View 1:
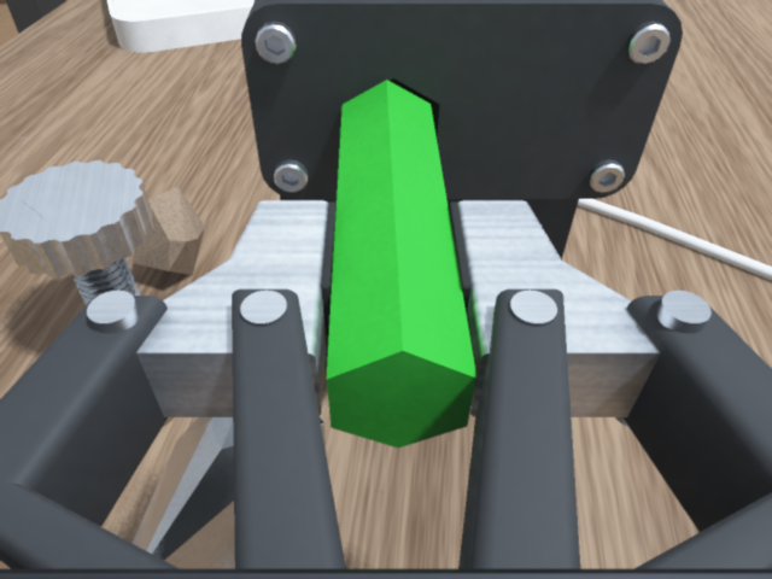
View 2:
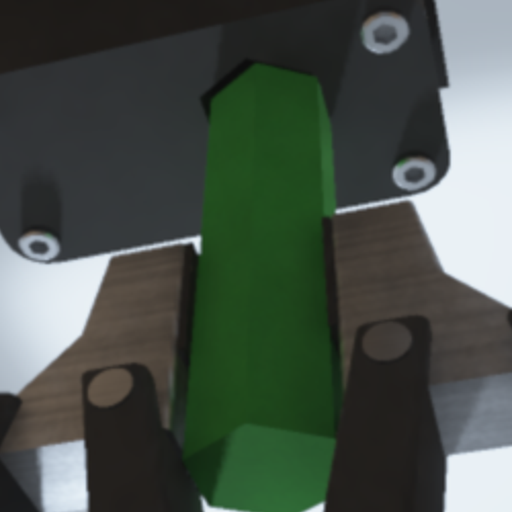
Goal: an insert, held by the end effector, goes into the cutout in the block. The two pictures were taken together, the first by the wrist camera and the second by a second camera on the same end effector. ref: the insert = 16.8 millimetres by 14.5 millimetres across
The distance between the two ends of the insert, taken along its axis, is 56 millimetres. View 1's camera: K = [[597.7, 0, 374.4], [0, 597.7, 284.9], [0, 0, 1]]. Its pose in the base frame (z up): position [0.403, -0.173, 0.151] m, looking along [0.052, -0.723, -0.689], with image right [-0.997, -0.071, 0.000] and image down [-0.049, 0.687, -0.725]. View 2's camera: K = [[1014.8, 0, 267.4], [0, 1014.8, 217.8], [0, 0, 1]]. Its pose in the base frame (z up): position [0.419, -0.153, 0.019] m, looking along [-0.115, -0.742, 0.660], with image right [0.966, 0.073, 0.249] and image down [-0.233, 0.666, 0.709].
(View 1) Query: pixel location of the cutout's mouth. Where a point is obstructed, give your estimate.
(392,128)

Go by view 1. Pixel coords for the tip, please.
(386,127)

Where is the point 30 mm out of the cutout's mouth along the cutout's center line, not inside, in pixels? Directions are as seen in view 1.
(397,240)

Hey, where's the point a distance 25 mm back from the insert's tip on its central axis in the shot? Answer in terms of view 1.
(390,216)

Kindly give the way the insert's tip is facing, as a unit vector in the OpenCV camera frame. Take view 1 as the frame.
[-0.01, -0.69, 0.72]

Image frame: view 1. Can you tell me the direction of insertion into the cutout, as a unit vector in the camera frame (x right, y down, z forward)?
[0.00, -0.69, 0.72]

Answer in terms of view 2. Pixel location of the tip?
(271,113)

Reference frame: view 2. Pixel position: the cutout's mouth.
(263,111)

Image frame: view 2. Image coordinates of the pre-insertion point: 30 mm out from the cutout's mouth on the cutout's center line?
(263,270)

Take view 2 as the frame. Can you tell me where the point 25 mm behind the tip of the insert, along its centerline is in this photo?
(270,242)

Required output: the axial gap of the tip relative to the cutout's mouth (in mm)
0

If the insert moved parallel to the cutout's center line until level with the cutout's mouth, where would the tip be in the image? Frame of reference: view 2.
(271,112)

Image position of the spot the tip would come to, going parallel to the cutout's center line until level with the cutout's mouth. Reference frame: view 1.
(386,126)

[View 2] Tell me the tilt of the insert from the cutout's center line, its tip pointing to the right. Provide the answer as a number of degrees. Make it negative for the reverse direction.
1

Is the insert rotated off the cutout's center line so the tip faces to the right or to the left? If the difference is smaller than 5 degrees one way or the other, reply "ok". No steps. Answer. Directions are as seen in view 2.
ok

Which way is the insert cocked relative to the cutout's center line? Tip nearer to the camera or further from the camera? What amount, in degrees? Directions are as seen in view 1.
0 degrees
